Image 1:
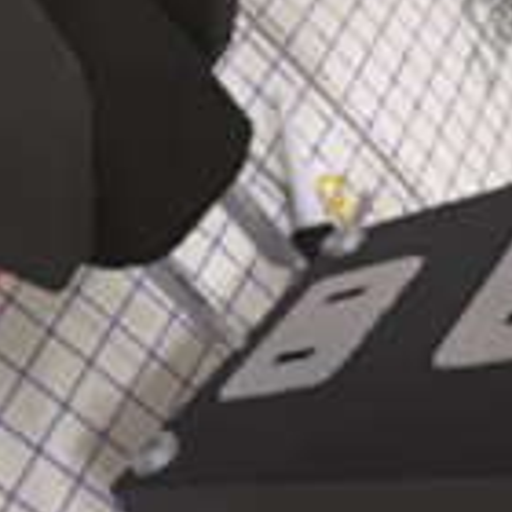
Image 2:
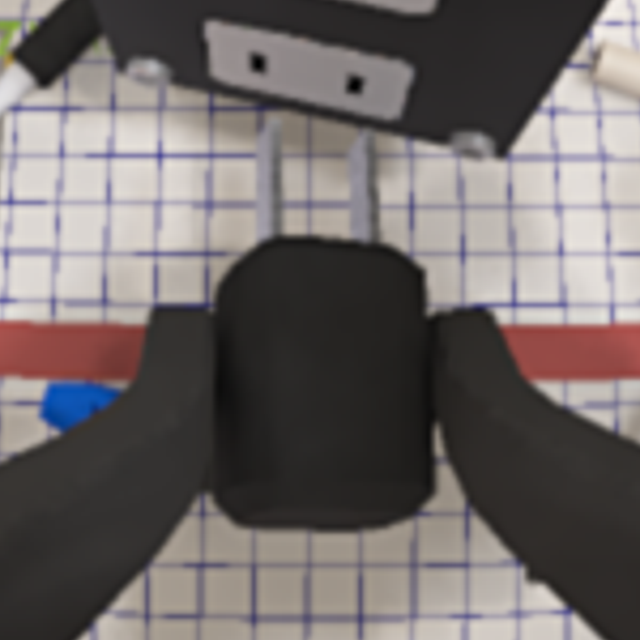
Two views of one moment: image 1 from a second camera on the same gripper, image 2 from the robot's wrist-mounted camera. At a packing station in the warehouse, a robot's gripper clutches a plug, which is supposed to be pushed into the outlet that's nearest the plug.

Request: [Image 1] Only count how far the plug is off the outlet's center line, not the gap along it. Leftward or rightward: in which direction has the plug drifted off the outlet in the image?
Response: Leftward
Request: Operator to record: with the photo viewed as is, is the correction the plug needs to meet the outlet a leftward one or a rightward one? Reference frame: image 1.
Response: Rightward
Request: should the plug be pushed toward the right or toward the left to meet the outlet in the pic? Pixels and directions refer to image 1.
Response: toward the right
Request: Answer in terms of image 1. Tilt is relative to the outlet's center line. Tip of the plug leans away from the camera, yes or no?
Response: Yes
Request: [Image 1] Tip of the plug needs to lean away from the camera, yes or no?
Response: No
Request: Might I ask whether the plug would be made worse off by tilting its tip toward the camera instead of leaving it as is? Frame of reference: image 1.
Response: No
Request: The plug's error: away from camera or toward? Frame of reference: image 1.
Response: Away from the camera.
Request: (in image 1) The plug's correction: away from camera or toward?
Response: Toward the camera.
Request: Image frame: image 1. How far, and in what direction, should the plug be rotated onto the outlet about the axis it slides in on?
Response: 16 degrees counterclockwise
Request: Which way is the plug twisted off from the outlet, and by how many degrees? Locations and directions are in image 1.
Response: Clockwise, 16°
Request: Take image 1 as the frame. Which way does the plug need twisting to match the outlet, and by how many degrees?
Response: Counterclockwise, 16°
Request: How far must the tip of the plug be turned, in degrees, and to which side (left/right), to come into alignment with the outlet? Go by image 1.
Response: 4 degrees, left
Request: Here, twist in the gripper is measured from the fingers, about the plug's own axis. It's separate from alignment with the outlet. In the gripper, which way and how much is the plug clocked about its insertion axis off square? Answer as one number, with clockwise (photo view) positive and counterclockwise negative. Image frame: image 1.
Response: 15°
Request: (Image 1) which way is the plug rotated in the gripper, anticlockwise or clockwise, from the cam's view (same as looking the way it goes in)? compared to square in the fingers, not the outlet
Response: clockwise
